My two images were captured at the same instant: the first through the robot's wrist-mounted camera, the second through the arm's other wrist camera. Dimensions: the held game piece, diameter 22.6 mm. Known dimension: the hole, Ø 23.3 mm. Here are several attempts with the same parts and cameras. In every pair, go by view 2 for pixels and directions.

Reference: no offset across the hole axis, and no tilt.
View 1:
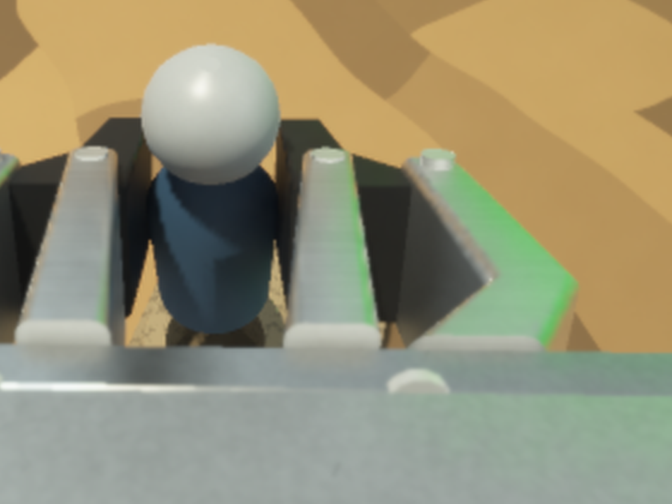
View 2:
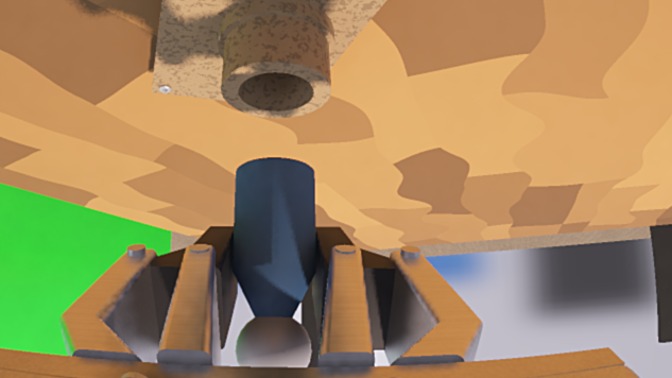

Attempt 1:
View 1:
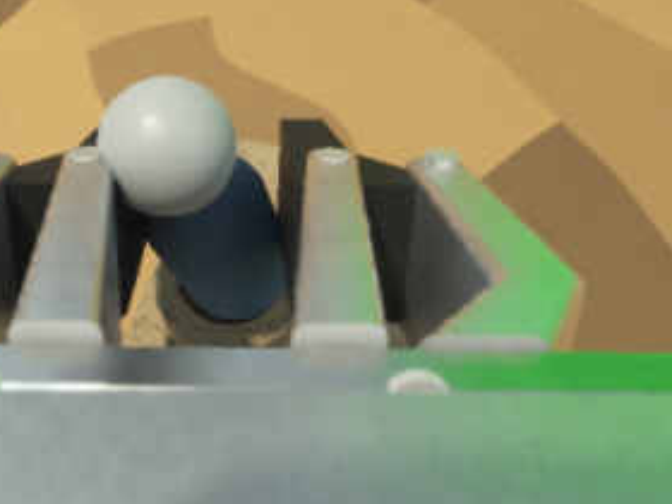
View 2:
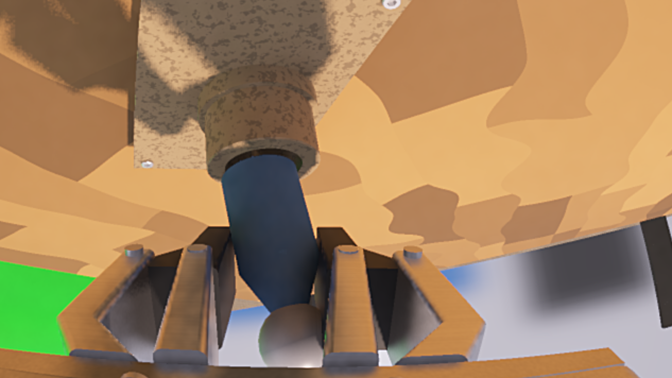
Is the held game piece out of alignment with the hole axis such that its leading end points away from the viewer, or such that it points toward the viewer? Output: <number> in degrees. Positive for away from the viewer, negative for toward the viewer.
5
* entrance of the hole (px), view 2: (263, 167)

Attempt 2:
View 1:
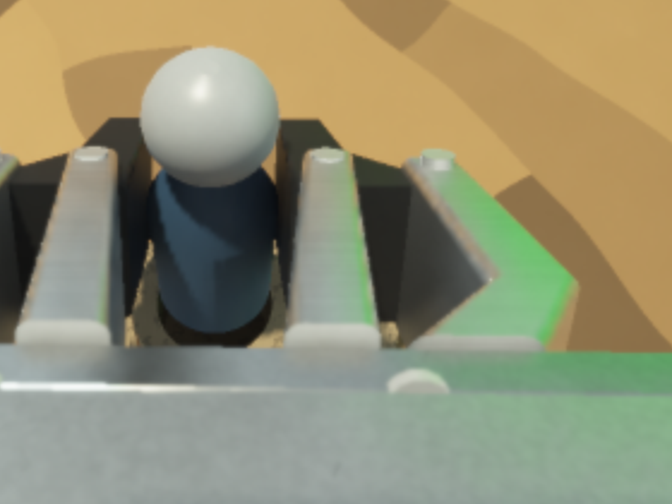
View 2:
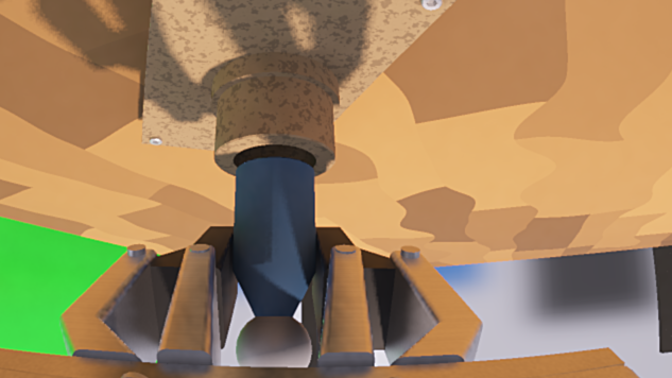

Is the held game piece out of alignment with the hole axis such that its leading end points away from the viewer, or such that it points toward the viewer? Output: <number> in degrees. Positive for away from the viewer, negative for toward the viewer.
0
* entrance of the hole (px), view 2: (274, 162)

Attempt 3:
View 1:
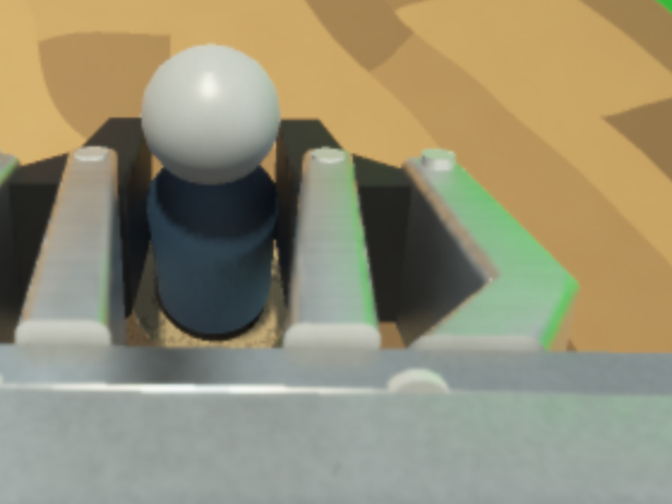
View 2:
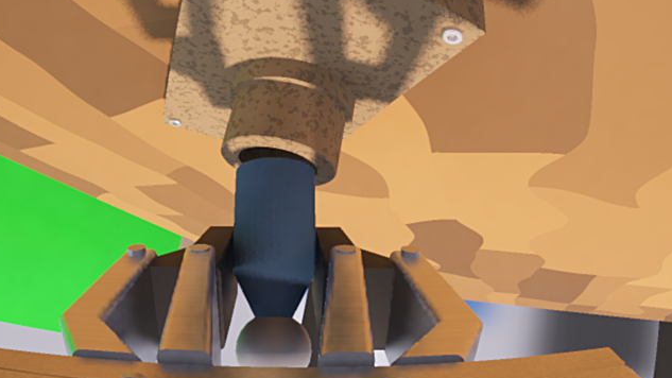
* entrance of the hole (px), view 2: (277, 164)
